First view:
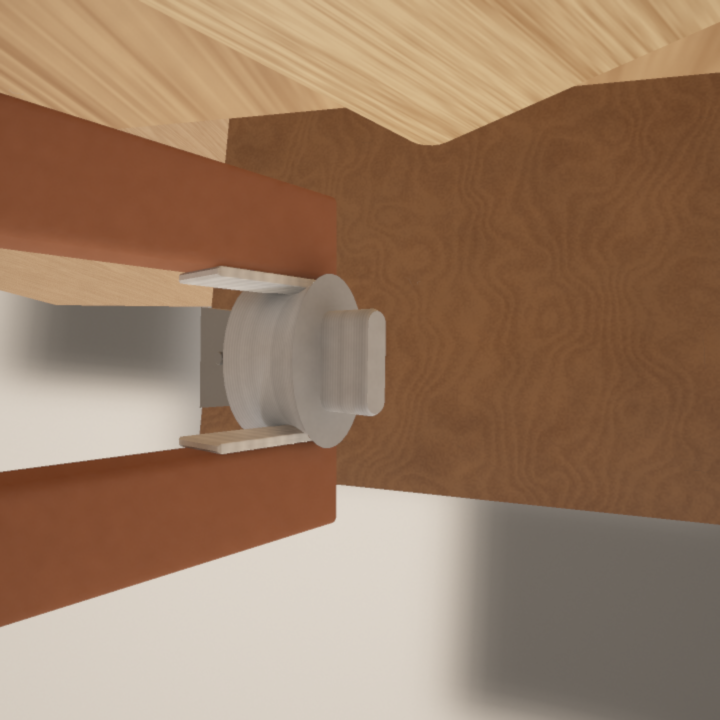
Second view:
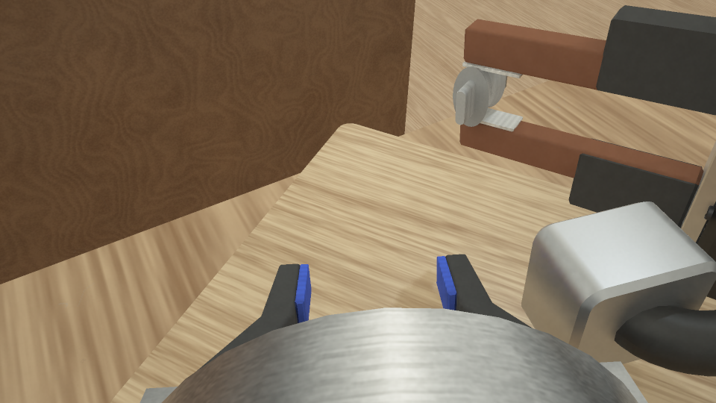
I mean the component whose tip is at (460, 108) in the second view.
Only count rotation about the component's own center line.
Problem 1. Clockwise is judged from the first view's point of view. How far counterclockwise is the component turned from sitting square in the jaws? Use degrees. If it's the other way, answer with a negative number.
0
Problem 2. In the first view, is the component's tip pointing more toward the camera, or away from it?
toward
